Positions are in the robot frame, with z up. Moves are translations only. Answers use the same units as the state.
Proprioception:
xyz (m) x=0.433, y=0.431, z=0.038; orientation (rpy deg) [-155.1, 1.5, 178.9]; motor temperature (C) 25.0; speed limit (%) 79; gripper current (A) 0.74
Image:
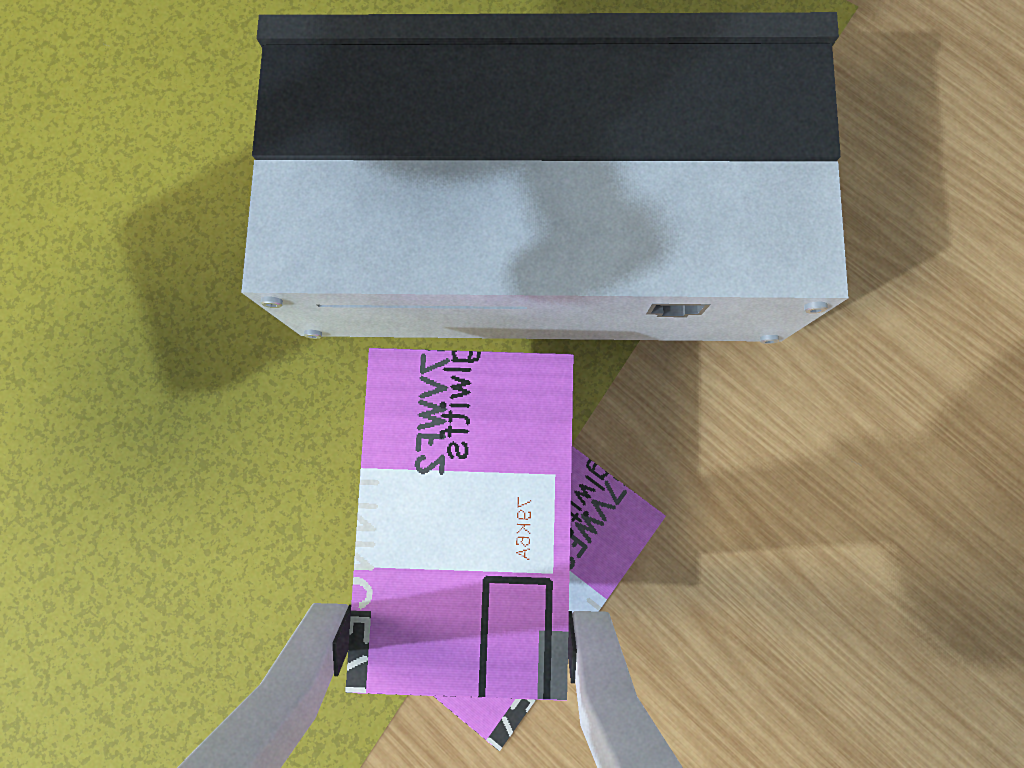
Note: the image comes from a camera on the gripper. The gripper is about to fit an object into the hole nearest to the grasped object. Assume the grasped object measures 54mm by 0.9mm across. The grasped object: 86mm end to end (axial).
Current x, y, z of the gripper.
x=0.433, y=0.431, z=0.038
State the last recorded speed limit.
79%
